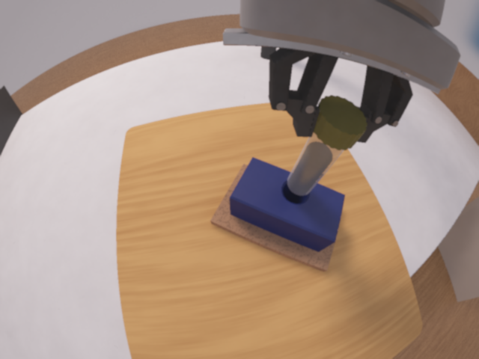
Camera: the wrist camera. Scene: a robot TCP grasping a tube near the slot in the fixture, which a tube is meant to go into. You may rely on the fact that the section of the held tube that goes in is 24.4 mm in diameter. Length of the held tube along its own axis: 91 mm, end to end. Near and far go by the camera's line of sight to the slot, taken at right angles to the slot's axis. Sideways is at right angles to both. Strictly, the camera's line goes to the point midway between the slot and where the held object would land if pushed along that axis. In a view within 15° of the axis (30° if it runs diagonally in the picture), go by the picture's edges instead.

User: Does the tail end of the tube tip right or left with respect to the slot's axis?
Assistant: right
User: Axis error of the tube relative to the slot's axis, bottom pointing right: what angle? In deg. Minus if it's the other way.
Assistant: -4
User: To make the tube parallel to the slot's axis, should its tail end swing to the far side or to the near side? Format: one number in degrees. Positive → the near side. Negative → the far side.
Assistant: -6
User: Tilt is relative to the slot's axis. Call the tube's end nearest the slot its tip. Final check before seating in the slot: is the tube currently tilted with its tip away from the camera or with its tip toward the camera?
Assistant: It is tilted with its tip 6° away from the camera.
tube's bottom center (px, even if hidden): (299, 183)
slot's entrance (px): (295, 191)
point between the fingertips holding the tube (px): (331, 133)
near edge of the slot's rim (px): (290, 200)
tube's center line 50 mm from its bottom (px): (319, 153)
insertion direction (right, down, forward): [-0.01, 0.53, 0.85]
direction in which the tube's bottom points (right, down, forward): [-0.01, 0.43, 0.90]
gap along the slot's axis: 13.9 mm
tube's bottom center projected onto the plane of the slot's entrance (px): (295, 191)
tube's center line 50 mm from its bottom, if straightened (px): (317, 147)
